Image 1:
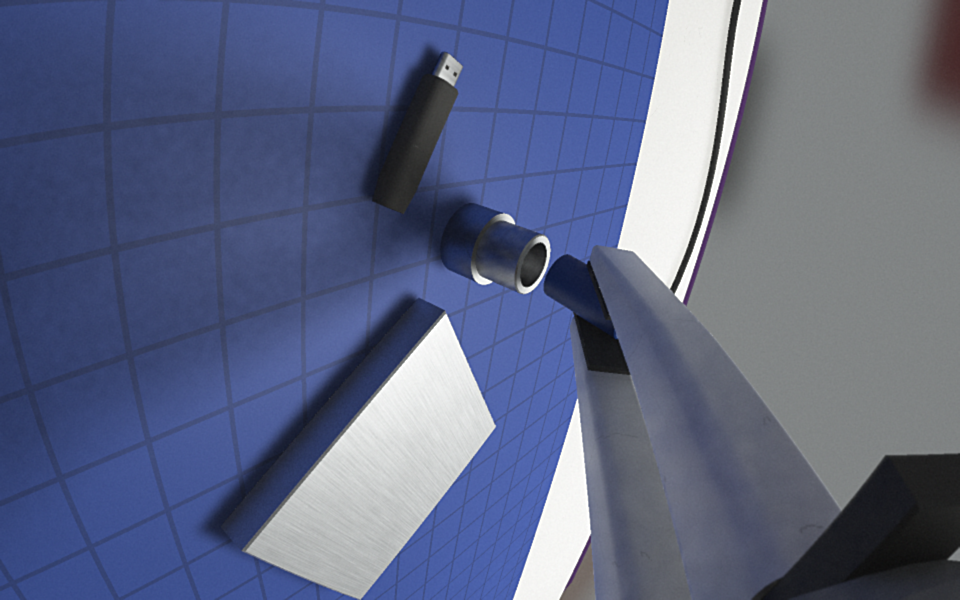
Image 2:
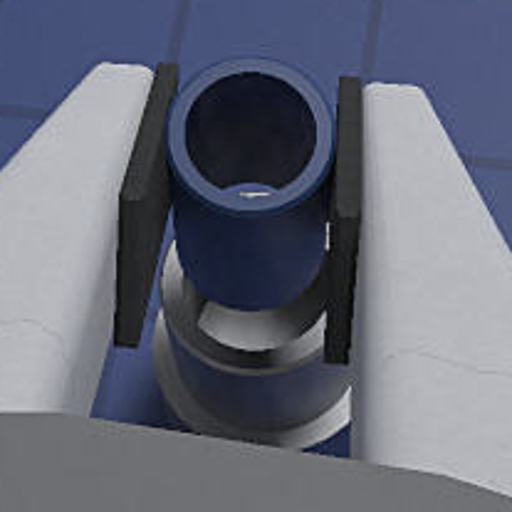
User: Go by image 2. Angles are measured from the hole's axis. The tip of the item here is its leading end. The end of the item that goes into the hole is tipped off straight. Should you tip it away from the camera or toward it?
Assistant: toward

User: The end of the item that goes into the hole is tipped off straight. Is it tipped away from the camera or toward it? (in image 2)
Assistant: away

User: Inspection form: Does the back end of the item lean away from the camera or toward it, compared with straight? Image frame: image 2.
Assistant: The back end leans 8.3° toward the camera.

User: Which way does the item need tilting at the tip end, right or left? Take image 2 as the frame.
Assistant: Right

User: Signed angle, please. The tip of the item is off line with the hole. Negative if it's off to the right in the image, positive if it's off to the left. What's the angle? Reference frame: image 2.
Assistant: 2.9°
